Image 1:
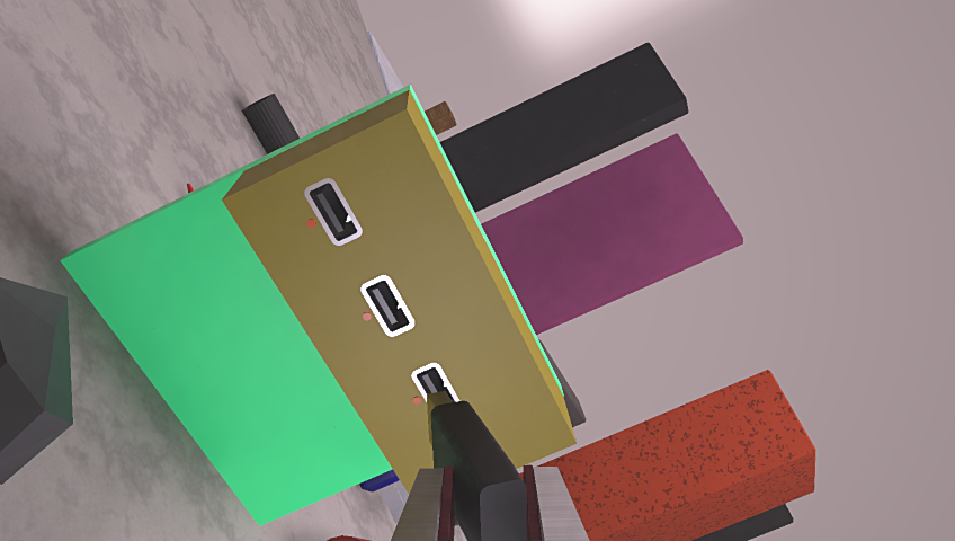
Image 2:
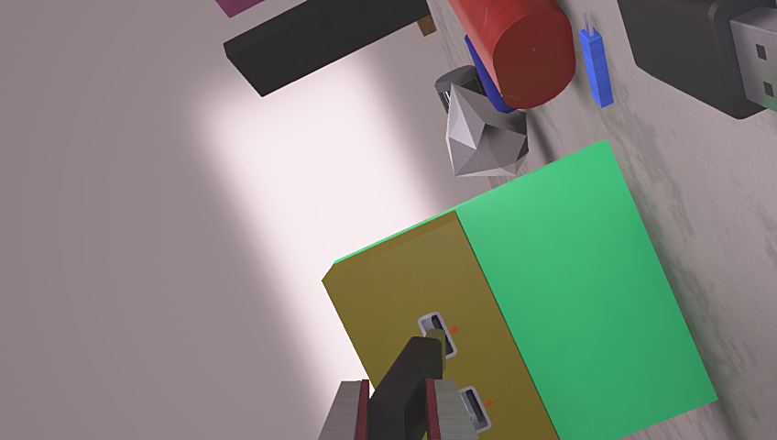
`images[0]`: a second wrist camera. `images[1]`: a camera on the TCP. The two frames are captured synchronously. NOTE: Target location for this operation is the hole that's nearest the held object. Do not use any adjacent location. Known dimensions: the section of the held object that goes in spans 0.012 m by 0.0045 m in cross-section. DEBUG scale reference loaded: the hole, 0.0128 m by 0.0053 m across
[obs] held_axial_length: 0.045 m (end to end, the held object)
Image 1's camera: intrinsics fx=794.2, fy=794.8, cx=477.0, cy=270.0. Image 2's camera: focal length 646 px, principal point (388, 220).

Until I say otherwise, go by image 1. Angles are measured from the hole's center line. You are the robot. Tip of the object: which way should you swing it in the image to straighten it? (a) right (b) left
a
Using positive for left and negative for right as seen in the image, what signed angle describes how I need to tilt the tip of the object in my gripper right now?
-15°
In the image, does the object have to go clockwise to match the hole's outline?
No.
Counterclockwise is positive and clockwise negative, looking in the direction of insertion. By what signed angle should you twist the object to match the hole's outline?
+24°
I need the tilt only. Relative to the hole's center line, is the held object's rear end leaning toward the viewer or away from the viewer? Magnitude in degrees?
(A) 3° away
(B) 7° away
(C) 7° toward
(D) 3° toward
C
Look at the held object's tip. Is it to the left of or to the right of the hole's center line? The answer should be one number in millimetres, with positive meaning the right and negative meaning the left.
-0.1
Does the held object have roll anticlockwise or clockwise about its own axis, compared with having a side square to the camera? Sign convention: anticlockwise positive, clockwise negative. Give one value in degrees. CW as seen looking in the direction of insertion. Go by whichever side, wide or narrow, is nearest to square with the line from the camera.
-25
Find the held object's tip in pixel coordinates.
(437, 416)
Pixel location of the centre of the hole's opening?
(437, 391)
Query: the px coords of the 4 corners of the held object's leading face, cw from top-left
(426, 393), (445, 390), (447, 438), (428, 441)
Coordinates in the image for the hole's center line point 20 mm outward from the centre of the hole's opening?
(437, 439)
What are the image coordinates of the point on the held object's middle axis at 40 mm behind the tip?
(494, 510)
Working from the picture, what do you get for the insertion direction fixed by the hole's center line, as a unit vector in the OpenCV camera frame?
[-0.06, -0.39, 0.92]
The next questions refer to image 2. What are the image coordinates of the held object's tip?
(437, 348)
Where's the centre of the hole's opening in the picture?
(437, 336)
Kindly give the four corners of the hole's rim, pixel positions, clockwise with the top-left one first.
(420, 321), (436, 314), (454, 352), (438, 358)
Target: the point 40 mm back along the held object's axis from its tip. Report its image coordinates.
(393, 424)
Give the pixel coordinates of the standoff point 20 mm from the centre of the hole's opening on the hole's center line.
(438, 360)
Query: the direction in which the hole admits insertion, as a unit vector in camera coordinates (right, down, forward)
[0.07, -0.14, 0.99]
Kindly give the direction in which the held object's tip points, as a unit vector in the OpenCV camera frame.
[0.32, -0.25, 0.92]
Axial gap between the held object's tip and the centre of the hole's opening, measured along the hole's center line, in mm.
10.8 mm
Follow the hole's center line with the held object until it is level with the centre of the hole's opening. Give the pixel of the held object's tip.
(437, 336)
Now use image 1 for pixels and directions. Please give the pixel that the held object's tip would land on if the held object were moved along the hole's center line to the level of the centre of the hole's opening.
(436, 391)
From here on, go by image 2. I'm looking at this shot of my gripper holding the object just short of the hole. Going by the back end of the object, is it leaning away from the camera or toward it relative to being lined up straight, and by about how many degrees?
Away from the camera, 6°
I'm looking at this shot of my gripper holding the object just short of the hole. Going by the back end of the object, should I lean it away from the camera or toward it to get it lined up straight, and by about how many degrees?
Toward the camera, 6°
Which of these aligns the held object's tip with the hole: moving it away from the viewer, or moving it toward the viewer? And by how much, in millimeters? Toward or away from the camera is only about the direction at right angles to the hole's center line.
Away, 0.1 mm
